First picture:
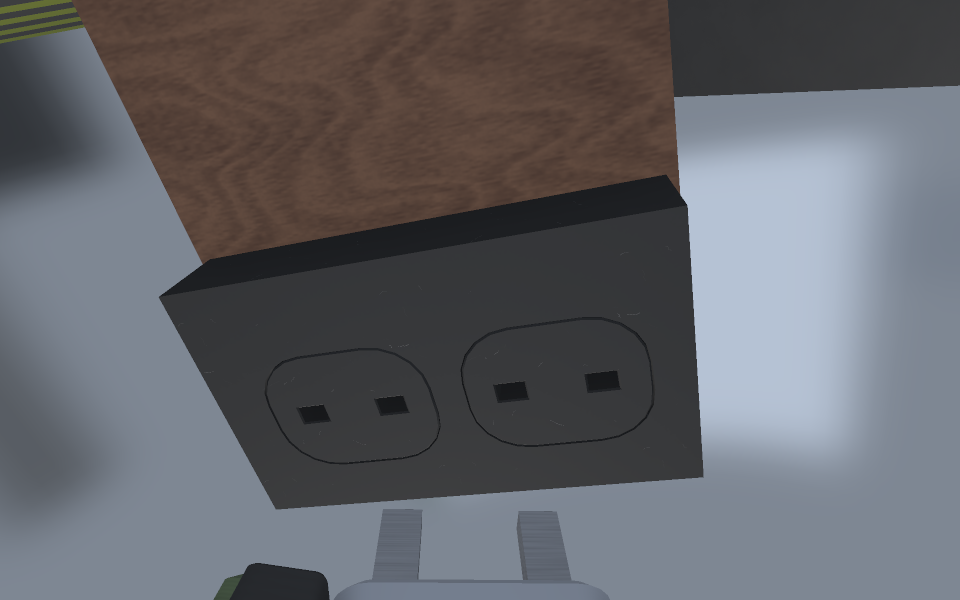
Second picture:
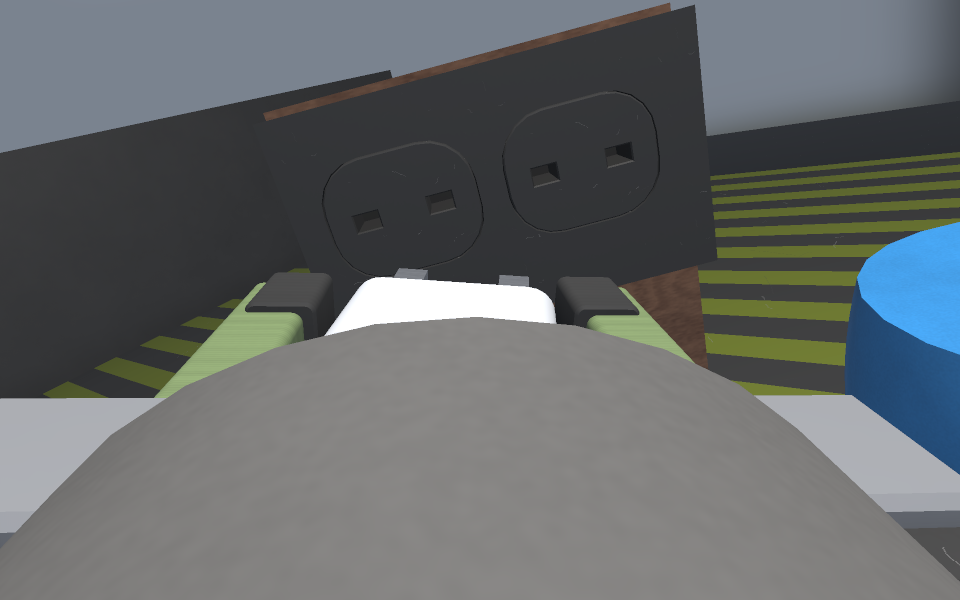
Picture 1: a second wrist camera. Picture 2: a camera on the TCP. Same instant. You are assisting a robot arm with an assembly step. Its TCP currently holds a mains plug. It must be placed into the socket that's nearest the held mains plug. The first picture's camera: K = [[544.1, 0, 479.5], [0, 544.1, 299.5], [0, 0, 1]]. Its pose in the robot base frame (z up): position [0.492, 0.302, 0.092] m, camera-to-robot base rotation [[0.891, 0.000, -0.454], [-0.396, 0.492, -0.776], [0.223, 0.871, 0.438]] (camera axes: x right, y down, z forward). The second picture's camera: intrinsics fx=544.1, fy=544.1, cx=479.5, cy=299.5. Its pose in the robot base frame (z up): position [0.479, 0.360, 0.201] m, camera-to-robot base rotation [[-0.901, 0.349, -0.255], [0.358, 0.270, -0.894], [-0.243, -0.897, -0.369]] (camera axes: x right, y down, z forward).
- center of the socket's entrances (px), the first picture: (556, 386)
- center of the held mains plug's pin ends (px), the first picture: (470, 516)
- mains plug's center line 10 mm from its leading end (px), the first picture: (471, 569)
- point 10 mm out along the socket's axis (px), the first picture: (557, 414)
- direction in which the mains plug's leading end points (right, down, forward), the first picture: [-0.04, -0.43, 0.90]
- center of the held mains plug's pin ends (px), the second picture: (463, 280)
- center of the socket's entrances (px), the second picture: (404, 212)
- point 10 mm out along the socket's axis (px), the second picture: (402, 220)
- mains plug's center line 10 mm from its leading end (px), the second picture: (458, 298)
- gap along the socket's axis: 4.47 cm
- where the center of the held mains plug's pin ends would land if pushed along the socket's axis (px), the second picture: (456, 230)
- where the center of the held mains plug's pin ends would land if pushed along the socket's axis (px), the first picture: (494, 362)
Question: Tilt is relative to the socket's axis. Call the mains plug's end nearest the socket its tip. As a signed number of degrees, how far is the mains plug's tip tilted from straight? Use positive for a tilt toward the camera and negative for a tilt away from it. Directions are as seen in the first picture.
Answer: -3°
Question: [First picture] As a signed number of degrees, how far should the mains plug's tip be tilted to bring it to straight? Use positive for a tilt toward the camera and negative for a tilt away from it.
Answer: +3°
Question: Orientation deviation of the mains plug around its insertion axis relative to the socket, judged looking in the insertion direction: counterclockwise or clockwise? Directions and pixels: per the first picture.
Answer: clockwise
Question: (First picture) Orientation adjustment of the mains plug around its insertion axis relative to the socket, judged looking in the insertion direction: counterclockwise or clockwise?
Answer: counterclockwise
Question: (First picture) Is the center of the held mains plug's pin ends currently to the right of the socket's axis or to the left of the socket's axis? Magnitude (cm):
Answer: 1.51 cm left
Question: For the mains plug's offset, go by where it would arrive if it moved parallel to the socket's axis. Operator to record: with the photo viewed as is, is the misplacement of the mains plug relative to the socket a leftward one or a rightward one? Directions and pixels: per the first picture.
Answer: Leftward
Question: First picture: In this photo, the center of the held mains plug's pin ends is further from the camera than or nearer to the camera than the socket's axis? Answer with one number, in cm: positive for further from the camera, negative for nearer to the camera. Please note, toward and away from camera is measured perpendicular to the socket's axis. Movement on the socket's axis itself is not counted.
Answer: -0.57
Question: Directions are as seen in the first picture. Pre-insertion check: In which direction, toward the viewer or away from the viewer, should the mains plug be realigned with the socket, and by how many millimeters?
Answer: Away from the viewer, 5.7 mm
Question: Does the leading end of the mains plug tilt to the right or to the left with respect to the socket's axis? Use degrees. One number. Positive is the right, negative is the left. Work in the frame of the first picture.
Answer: -9
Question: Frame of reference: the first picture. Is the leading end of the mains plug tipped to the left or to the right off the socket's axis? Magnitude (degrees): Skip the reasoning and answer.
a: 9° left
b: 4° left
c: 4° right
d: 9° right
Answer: a
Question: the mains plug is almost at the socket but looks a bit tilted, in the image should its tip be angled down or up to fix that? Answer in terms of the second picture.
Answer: its tip should be angled down.
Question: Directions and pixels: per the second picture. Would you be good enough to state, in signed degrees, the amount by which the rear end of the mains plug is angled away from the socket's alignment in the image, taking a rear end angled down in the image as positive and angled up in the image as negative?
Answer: +3°
